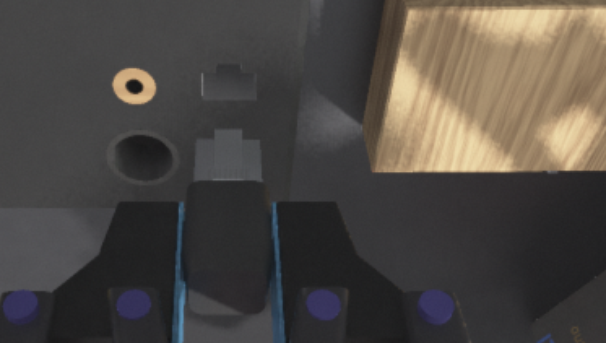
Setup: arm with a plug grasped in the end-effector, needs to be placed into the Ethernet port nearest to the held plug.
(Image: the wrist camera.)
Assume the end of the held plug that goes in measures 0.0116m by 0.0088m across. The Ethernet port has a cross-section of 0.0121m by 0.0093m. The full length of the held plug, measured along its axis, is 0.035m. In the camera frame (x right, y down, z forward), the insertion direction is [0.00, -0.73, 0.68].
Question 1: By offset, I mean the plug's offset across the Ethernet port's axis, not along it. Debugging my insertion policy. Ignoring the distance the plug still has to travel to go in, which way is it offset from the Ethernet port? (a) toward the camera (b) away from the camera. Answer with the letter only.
a

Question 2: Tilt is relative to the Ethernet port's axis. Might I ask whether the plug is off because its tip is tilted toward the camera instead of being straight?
No
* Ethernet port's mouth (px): (228, 86)
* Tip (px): (228, 153)
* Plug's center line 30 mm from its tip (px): (227, 268)
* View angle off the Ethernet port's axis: 35 degrees
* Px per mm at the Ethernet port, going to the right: 4.5
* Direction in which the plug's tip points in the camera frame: [0.01, -0.68, 0.73]
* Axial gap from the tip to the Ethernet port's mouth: 28.7 mm
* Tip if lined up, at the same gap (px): (229, 173)
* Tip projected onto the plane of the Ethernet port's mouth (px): (227, 67)
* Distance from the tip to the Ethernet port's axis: 5.1 mm
